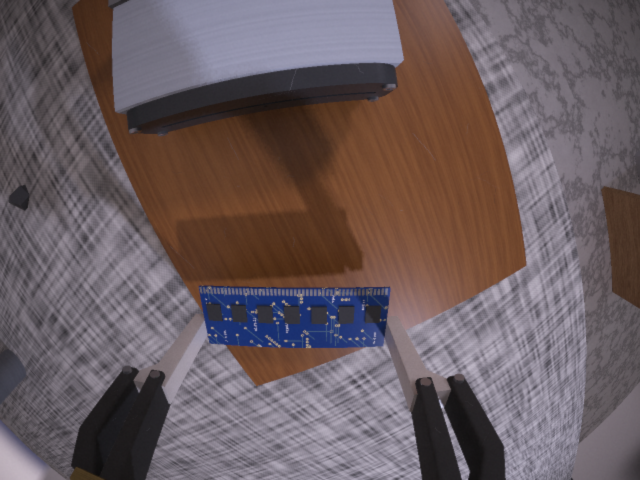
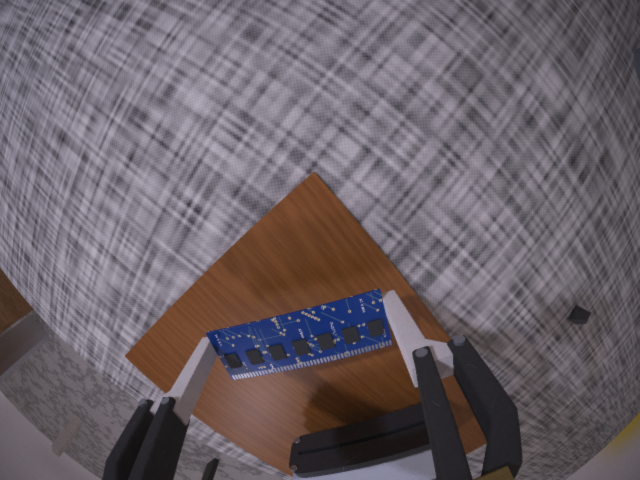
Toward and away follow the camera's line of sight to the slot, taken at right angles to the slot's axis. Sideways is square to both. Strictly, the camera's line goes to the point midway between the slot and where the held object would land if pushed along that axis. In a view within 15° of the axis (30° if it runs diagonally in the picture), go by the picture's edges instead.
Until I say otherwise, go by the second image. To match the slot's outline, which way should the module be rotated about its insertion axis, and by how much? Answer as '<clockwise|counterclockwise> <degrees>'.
clockwise 2.7
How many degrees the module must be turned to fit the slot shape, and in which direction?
2.7° clockwise
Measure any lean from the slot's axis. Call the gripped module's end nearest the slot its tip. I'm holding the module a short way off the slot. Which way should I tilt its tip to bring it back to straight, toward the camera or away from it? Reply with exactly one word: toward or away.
toward
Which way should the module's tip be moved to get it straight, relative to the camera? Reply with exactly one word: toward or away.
toward
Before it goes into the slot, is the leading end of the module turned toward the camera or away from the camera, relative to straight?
away
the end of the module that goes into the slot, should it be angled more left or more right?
right
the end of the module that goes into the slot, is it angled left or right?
left
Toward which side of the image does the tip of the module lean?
Left
